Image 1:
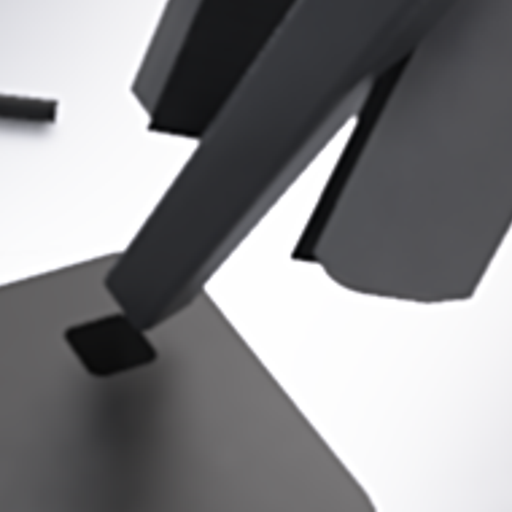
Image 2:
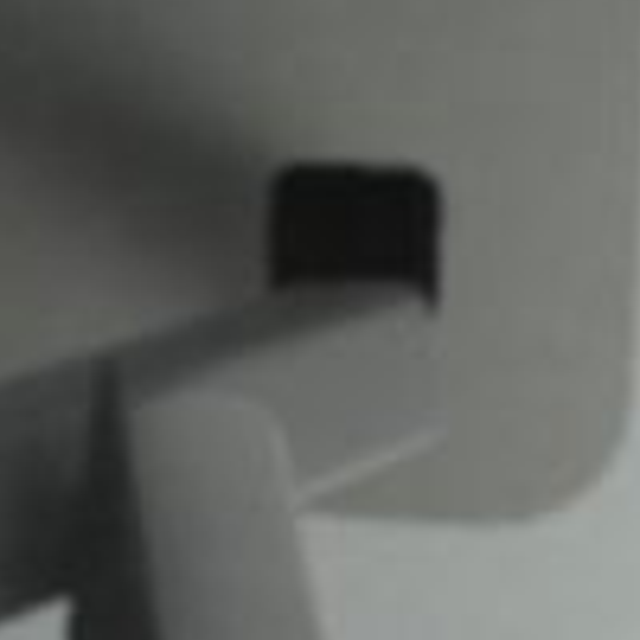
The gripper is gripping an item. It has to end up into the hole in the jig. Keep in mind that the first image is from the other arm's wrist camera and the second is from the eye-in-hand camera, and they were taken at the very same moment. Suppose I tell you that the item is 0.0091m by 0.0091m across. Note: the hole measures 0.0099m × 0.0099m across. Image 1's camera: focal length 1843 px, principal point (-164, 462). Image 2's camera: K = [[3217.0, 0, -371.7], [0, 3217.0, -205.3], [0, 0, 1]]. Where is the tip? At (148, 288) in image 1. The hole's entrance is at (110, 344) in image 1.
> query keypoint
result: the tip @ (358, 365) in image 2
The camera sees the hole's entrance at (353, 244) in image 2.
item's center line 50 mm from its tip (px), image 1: (278, 123)
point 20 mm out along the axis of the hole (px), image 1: (126, 224)
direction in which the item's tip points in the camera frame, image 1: [-0.09, 0.23, 0.97]
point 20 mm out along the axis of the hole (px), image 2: (365, 354)
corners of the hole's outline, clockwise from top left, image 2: (269, 157), (445, 165), (439, 332), (263, 322)
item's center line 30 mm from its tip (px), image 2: (71, 471)
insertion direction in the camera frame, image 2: [0.19, -0.15, 0.97]
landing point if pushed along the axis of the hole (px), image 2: (354, 321)
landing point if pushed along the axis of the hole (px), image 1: (141, 334)
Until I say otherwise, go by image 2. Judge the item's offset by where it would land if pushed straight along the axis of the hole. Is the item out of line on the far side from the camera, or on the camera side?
On the far side from the camera, 4.5 mm.
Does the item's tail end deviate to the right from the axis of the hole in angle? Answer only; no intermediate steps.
no
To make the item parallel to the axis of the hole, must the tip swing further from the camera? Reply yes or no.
no
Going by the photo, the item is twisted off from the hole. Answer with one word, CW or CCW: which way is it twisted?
CCW
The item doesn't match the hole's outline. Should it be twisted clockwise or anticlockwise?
clockwise
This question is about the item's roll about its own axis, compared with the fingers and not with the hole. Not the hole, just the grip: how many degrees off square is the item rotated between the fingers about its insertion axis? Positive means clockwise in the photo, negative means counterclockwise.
-11.6°
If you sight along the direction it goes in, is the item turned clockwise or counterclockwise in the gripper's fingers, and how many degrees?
Counterclockwise, 11.6 degrees
